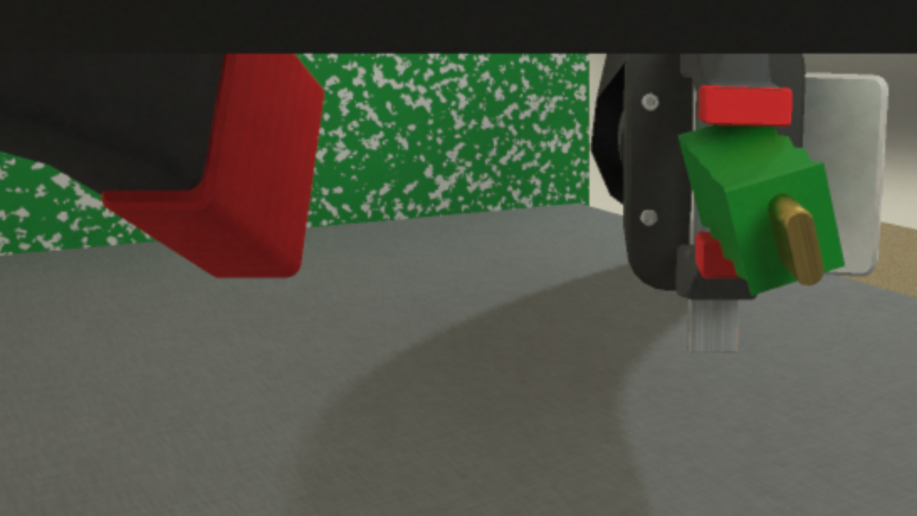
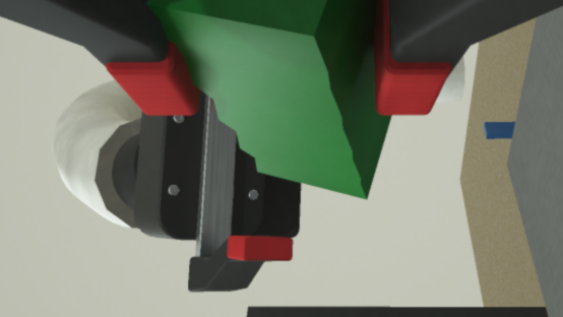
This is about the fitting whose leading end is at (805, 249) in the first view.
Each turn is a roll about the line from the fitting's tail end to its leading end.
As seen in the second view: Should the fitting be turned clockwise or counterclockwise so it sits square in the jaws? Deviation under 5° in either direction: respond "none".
Counterclockwise
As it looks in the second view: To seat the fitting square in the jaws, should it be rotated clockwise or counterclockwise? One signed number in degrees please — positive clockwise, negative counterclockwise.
-17
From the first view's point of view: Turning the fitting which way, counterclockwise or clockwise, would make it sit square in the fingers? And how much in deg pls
17° clockwise
